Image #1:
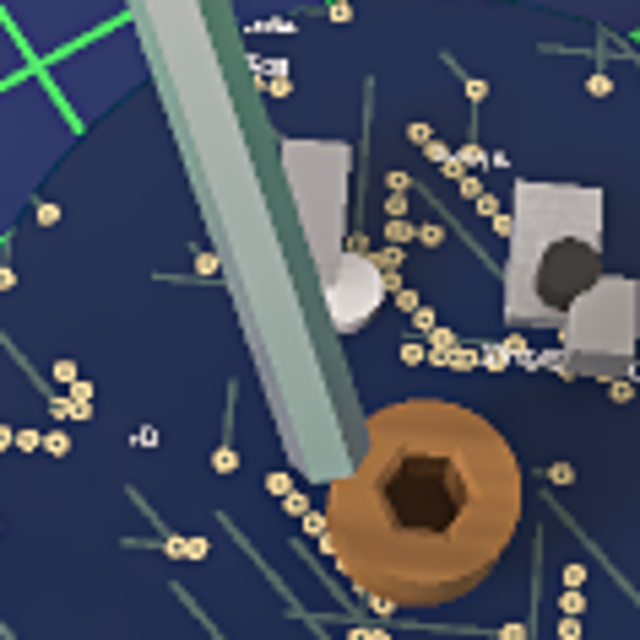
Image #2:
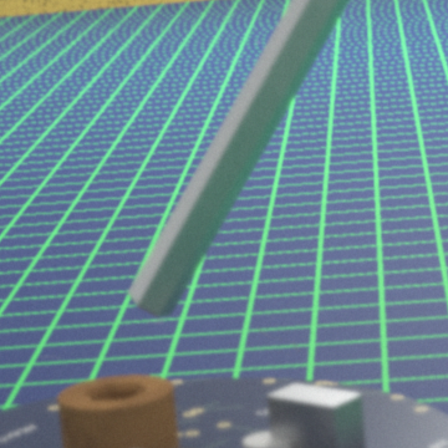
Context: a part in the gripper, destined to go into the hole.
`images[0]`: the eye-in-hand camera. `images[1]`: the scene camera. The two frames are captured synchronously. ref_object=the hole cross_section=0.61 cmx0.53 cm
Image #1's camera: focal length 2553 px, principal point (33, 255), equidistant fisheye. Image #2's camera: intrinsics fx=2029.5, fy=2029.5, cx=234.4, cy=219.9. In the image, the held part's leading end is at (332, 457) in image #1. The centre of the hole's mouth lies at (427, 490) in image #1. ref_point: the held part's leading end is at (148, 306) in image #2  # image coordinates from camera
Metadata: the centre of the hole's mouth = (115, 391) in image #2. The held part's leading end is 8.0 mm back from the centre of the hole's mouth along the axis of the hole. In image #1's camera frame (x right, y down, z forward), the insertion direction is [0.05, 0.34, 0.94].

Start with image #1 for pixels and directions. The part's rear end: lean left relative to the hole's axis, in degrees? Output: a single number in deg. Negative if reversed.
24

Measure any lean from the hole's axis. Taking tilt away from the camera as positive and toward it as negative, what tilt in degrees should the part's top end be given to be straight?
-25°

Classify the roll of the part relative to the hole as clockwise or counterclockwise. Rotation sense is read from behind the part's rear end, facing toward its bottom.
counterclockwise

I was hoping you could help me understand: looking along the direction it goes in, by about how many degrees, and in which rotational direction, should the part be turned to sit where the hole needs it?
11° clockwise

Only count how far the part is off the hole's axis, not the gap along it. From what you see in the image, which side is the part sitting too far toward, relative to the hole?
The left

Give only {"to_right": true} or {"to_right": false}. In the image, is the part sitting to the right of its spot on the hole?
{"to_right": false}

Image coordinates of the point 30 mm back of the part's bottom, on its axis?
(211, 98)

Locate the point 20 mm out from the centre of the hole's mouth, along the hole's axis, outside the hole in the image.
(460, 406)

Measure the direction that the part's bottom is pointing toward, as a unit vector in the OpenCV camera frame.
[0.30, 0.74, 0.60]

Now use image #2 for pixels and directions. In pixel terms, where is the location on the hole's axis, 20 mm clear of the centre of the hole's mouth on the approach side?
(97, 215)

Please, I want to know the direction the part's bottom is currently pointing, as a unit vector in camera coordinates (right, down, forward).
[-0.48, 0.84, 0.23]

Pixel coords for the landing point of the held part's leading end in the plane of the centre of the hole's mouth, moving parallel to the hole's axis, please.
(154, 374)

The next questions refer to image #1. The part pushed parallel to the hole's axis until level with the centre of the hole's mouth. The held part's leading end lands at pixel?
(324, 488)

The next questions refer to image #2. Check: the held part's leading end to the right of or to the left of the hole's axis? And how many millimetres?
right, 5 mm
